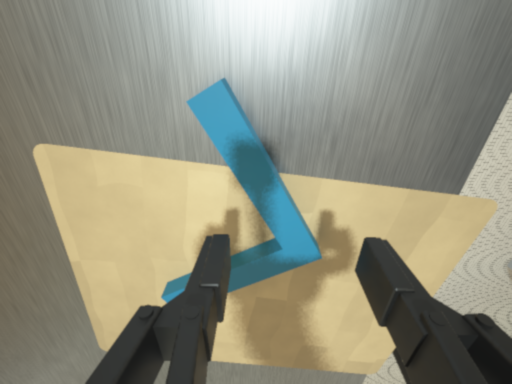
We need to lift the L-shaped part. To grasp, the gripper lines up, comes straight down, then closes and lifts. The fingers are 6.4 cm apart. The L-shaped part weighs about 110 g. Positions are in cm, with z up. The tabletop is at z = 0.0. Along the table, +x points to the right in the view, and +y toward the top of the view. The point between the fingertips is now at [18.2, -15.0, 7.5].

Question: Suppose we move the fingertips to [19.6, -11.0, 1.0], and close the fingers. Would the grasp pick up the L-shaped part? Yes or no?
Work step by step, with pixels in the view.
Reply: Open fingertips: [258, 137] and [356, 139]
Their height above the table: 1.0 cm
Way in: a finger hits the L-shaped part at [246, 156].
Answer: No

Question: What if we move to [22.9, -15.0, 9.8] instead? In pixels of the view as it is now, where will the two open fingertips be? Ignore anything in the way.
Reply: [338, 292] and [493, 296]

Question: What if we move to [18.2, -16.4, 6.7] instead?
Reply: [233, 261] and [348, 264]

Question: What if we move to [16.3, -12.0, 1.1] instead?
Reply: [210, 152] and [305, 154]

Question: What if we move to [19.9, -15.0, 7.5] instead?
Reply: [263, 252] and [391, 255]

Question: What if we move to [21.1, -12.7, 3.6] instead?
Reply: [283, 178] and [391, 180]

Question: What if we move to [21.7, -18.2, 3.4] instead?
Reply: [287, 246] and [377, 248]
